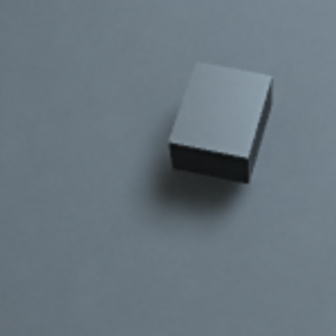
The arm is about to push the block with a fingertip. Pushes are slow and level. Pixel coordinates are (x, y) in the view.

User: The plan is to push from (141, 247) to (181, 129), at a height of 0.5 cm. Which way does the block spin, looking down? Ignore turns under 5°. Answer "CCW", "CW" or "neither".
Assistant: CW

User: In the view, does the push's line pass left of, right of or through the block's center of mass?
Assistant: Left of it

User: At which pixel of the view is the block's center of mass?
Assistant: (222, 122)

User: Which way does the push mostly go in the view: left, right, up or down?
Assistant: up
